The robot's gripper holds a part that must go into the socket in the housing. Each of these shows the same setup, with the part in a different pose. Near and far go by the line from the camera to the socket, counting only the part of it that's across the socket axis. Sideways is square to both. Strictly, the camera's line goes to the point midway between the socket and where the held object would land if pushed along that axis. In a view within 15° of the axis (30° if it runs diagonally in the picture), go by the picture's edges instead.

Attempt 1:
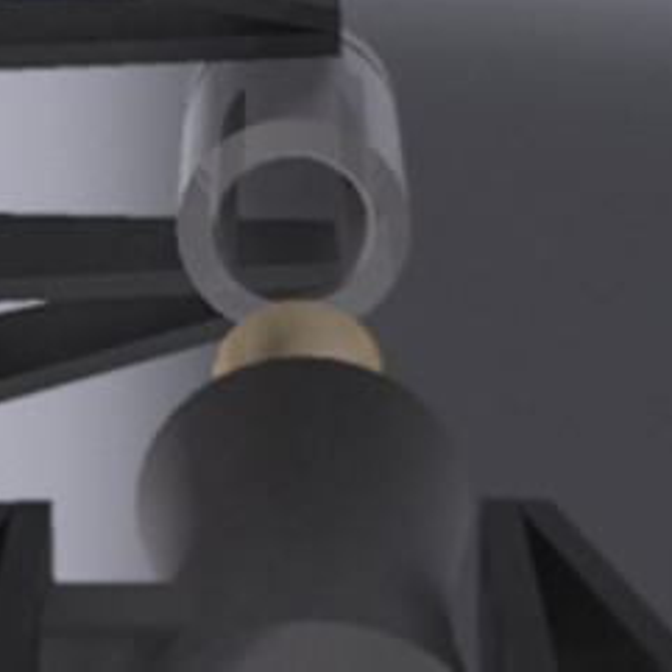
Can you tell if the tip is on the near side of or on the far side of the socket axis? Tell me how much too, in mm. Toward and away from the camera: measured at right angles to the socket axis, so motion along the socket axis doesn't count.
0 mm

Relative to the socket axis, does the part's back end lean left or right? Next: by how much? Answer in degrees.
0°

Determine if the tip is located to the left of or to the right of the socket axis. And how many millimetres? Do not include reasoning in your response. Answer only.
0 mm

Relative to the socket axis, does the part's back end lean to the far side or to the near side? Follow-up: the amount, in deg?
0°

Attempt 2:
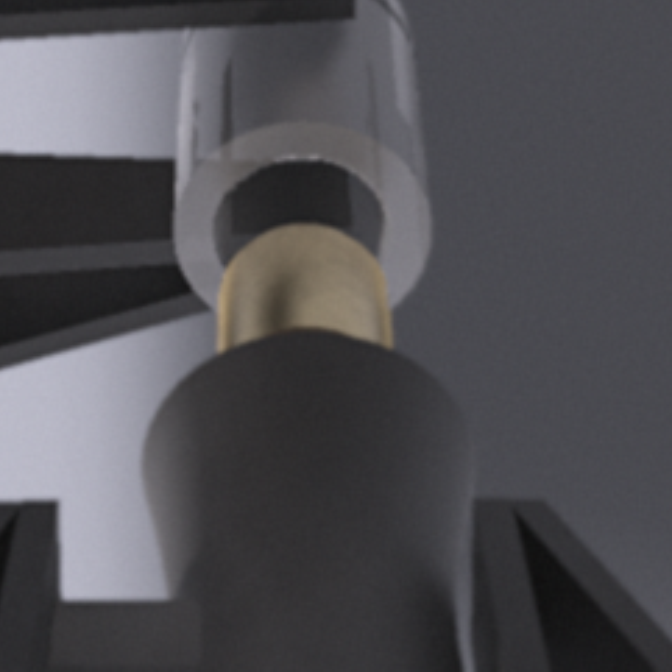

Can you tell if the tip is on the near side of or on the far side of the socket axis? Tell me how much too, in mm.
0 mm

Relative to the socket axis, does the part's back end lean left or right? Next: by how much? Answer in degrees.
0°

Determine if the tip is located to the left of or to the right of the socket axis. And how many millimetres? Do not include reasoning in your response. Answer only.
0 mm

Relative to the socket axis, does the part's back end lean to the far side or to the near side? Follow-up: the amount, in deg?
0°

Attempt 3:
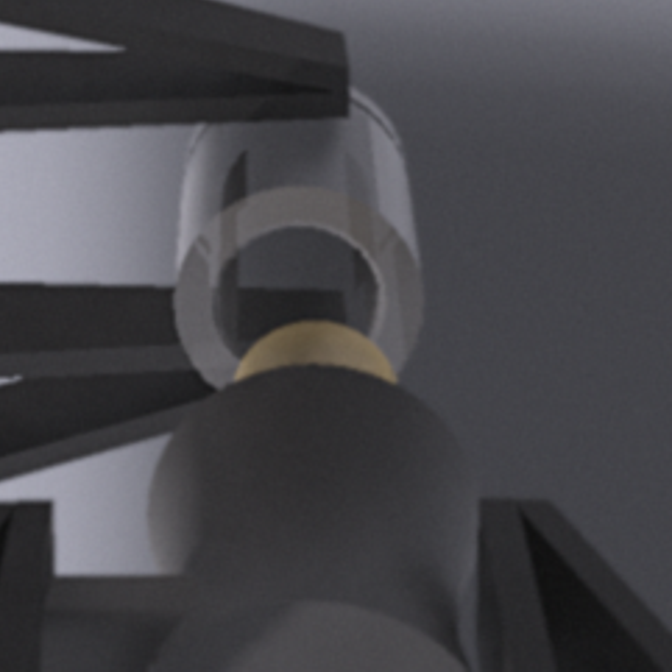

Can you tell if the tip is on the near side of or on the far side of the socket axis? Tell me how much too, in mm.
Far side, 2 mm

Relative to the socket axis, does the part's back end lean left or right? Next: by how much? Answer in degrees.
Left, 1°

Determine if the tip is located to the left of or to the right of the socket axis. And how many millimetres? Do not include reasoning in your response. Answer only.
Right, 1 mm

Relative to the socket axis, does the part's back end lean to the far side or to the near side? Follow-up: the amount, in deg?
Near side, 2°

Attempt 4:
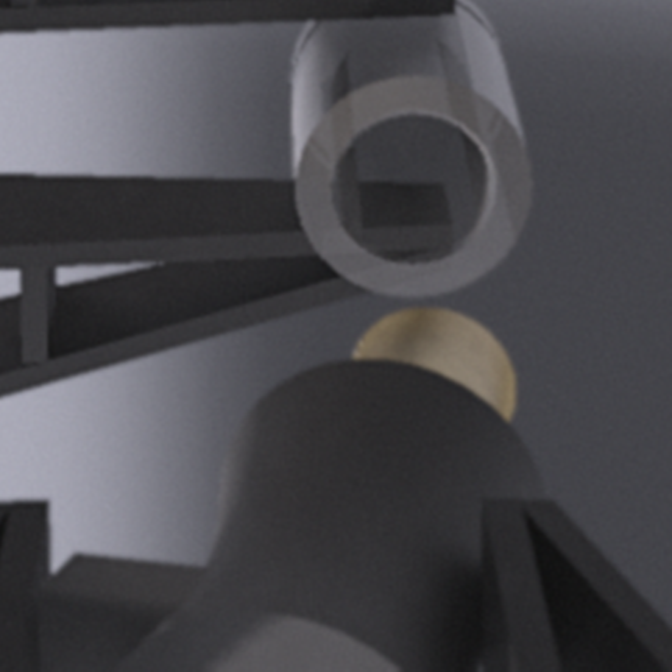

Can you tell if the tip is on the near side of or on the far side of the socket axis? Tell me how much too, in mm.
Far side, 4 mm

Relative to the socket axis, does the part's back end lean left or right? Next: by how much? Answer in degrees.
Left, 13°

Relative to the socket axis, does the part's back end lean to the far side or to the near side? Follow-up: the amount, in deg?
Near side, 2°

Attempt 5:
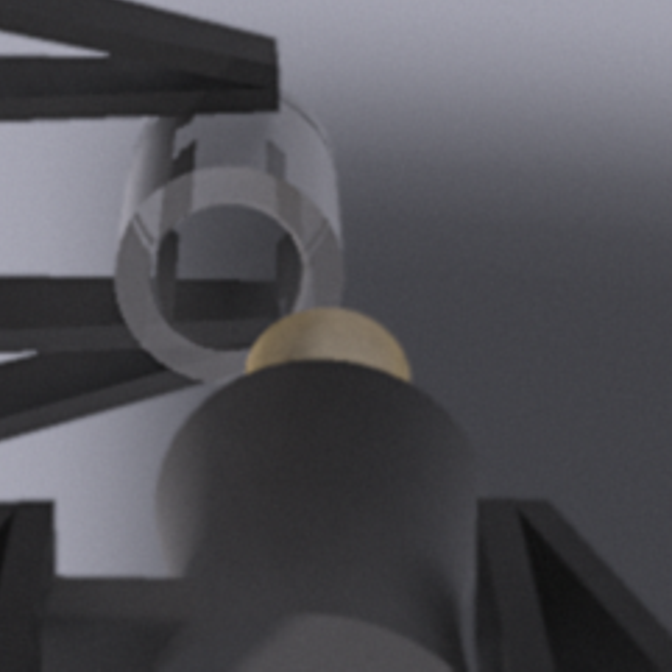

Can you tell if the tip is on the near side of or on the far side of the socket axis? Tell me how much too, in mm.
Near side, 2 mm

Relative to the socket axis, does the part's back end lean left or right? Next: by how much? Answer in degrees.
Left, 2°

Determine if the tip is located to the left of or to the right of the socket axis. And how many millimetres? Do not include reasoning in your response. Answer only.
Right, 6 mm

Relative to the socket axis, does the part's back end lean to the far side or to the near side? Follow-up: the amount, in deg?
Far side, 2°

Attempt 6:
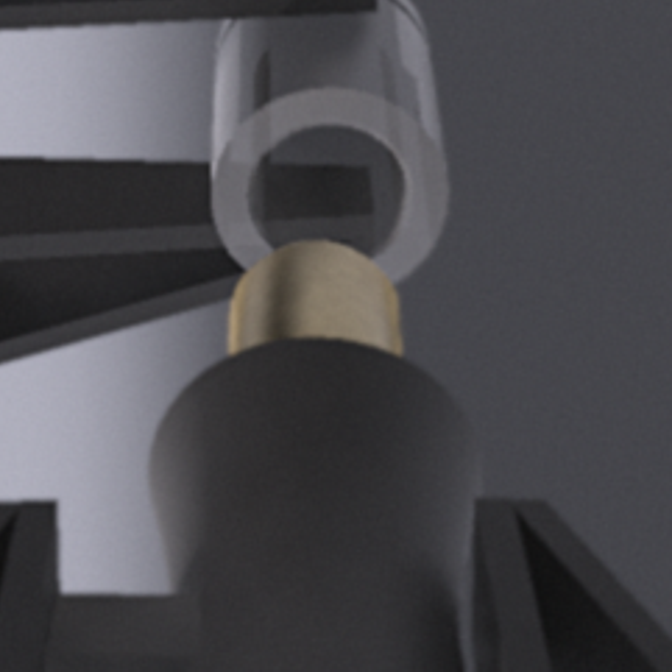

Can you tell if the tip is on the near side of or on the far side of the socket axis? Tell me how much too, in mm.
Near side, 3 mm

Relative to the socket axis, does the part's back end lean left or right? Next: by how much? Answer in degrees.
Left, 1°

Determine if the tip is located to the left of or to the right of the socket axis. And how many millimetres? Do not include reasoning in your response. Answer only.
Left, 1 mm

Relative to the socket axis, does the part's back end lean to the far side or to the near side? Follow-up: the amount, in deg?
Far side, 3°

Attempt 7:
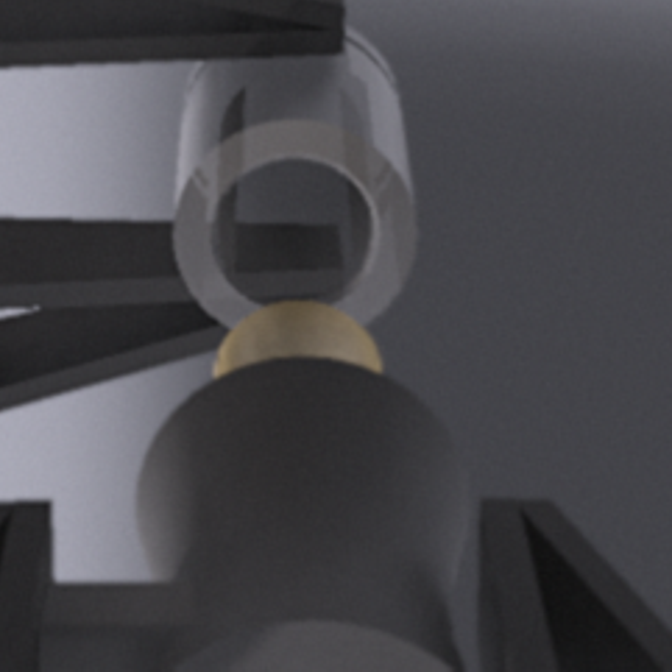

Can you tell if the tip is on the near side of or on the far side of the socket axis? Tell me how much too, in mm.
Far side, 3 mm

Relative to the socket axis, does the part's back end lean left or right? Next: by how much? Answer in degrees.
0°

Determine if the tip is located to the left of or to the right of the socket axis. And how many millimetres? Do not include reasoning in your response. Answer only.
0 mm

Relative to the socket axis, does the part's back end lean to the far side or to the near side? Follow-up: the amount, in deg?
0°

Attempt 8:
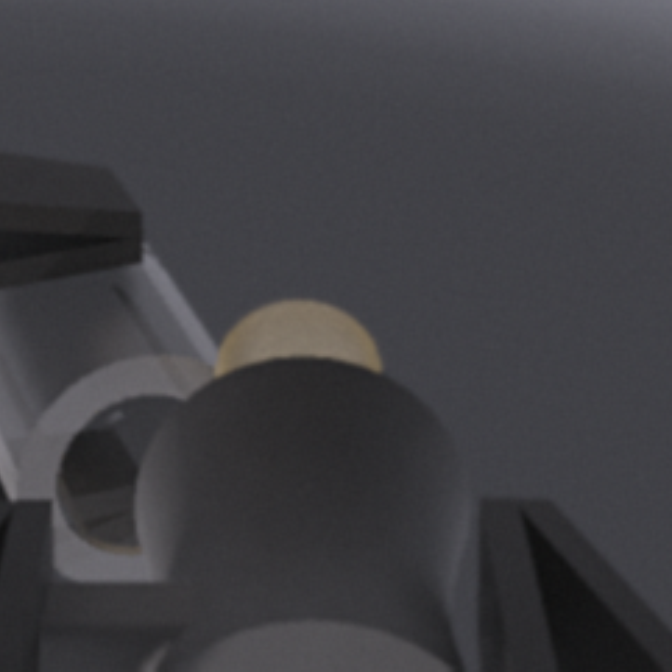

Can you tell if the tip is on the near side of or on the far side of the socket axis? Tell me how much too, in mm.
Near side, 2 mm

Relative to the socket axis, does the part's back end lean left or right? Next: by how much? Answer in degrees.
Left, 15°

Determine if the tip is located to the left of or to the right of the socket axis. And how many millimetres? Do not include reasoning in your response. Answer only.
Right, 11 mm

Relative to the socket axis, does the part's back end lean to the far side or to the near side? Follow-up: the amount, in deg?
Near side, 10°
